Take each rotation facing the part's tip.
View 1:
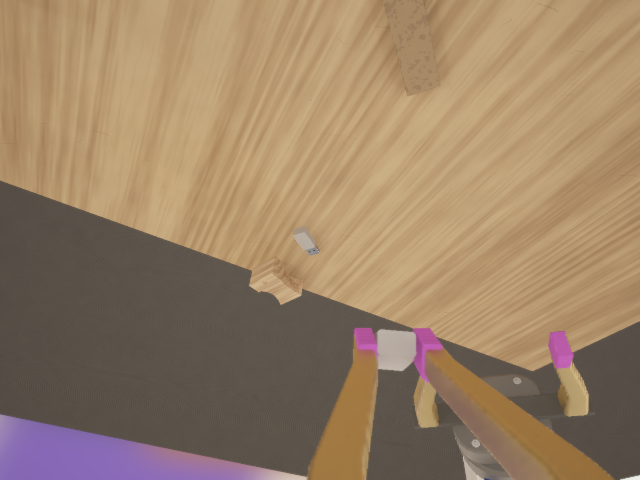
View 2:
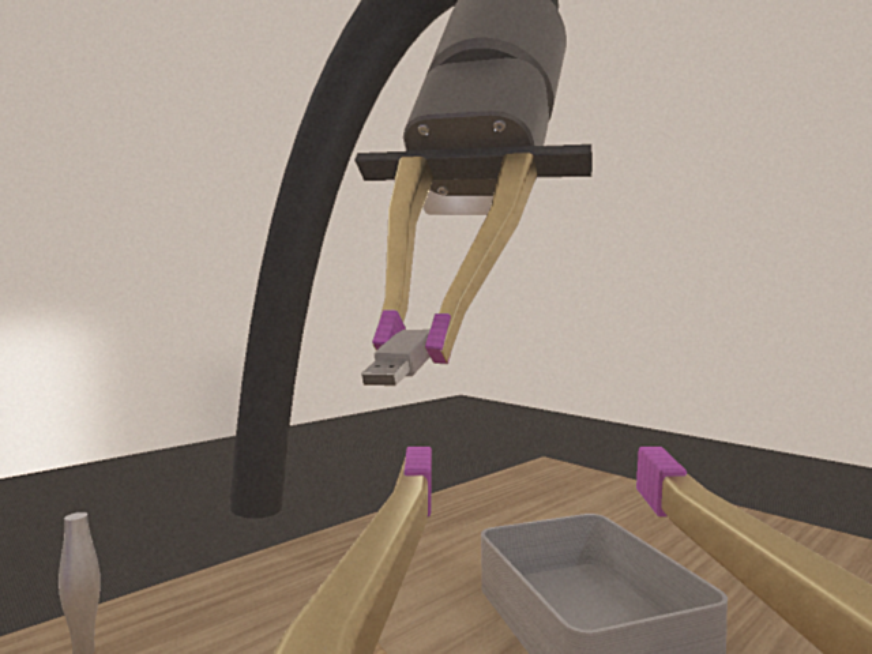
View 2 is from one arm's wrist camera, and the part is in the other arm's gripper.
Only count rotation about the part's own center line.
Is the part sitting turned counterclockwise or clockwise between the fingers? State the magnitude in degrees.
5 deg counterclockwise

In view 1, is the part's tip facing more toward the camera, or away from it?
Away
